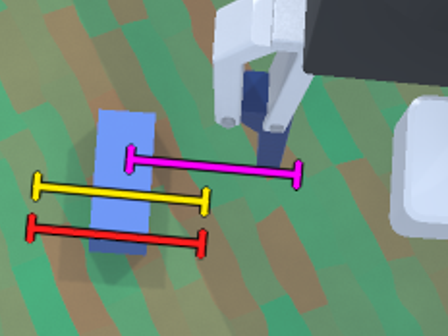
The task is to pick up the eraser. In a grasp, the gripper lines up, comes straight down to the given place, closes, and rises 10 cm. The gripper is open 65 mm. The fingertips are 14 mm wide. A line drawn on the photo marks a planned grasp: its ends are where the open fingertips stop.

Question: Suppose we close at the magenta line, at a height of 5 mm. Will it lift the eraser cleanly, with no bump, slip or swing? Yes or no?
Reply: No
